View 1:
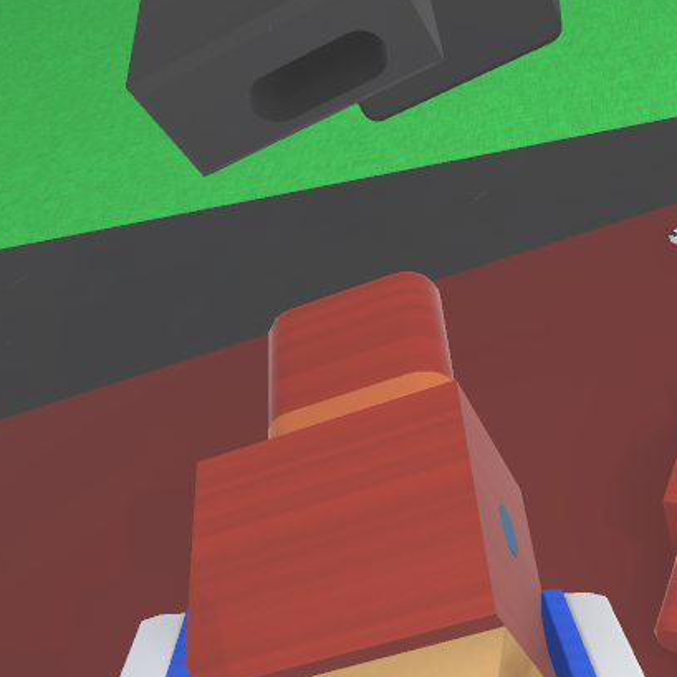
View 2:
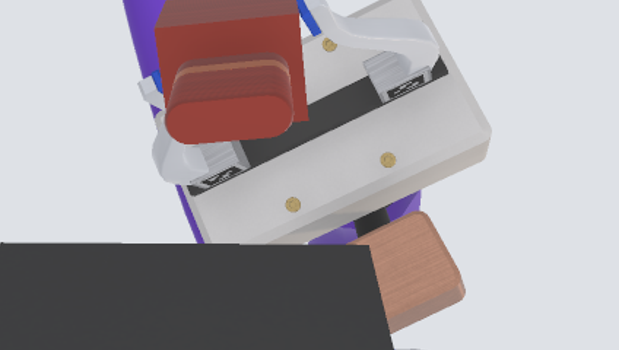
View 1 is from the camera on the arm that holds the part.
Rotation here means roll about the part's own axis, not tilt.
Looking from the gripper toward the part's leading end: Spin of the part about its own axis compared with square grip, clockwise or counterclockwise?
counterclockwise

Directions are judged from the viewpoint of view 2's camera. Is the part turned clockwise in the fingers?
yes

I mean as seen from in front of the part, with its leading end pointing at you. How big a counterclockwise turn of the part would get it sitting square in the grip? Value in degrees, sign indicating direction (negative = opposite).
21.6
